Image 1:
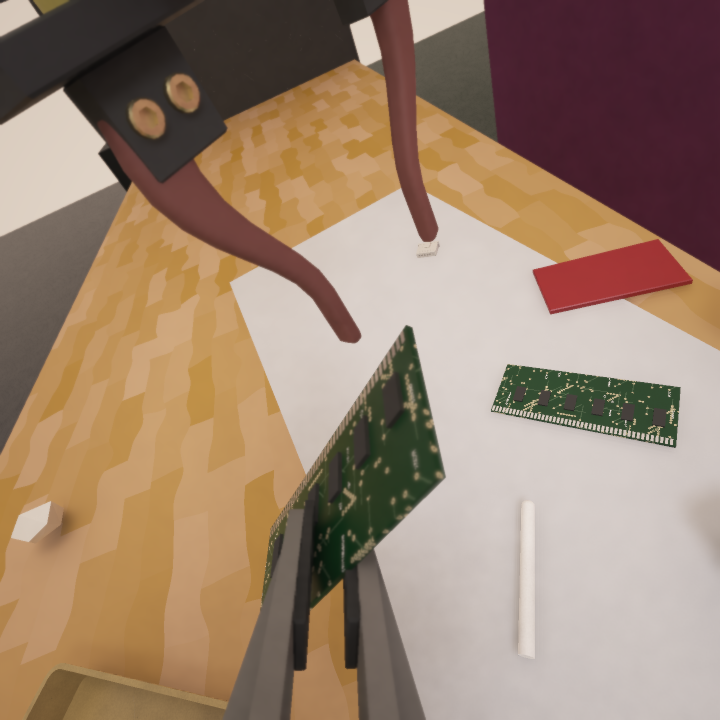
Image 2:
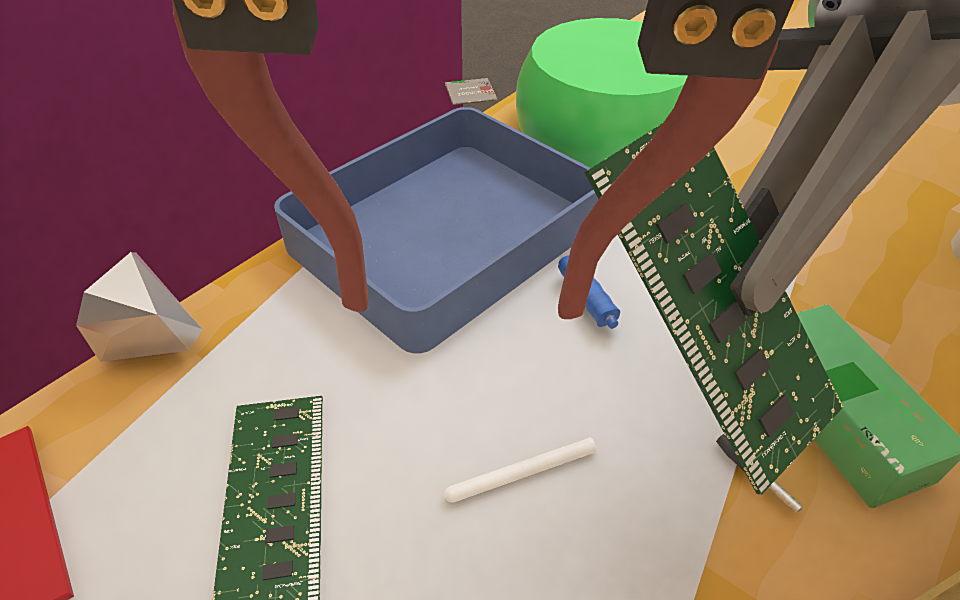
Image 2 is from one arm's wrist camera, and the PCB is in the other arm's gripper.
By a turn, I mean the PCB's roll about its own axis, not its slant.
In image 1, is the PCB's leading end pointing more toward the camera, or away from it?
away
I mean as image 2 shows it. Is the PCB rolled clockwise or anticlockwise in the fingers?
anticlockwise
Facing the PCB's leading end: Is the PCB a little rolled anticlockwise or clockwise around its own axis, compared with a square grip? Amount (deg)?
anticlockwise, 22°
